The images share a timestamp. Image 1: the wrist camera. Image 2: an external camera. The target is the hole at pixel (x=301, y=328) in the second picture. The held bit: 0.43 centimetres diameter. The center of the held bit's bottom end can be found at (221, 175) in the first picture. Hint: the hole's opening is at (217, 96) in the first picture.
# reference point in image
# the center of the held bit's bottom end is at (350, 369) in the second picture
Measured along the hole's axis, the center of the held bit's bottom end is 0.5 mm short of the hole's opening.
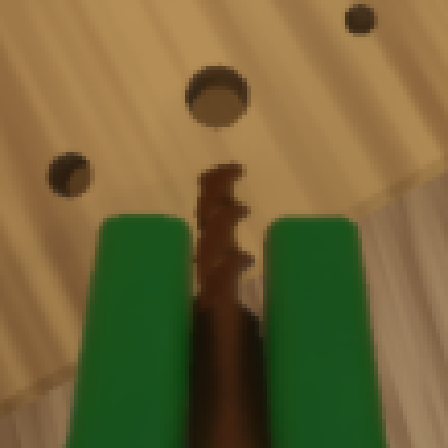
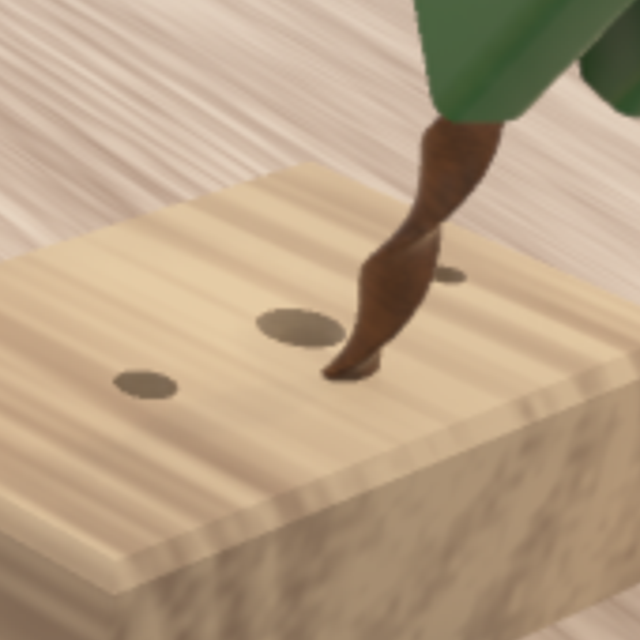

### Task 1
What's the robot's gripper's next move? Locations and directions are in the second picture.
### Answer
Tilt the held bit's top 9.6° left and 18.3° away from the camera, pivoting on its lower end. Move the held bit 3.6 mm left and 6.1 mm away from the camera. Then push it straight in.
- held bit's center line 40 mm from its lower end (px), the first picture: (227, 382)
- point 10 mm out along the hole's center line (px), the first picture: (217, 80)
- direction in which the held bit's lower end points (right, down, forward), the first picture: [-0.02, -0.13, 0.99]
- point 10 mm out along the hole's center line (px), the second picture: (331, 183)
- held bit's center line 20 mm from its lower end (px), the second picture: (464, 133)
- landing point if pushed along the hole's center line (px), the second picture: (349, 377)
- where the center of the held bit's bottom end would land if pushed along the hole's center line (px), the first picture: (221, 175)
